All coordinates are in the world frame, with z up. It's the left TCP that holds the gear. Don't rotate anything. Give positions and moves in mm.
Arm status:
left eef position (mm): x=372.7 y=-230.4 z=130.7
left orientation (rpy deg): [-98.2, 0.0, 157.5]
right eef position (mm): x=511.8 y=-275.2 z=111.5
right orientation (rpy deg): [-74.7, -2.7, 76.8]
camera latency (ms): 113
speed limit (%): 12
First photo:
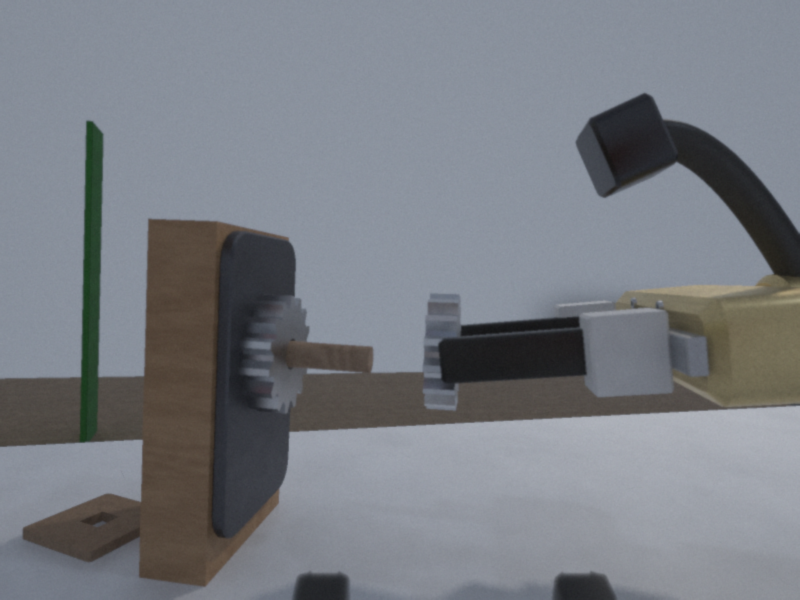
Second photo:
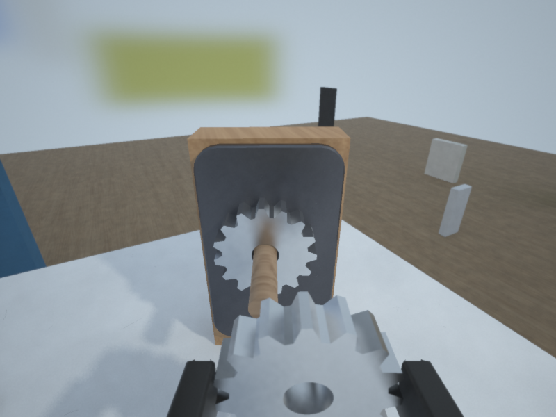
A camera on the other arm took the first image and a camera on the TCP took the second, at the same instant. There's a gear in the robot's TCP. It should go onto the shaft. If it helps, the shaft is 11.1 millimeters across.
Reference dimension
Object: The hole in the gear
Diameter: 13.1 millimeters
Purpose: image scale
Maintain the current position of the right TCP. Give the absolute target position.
x=511.8 y=-275.2 z=111.5
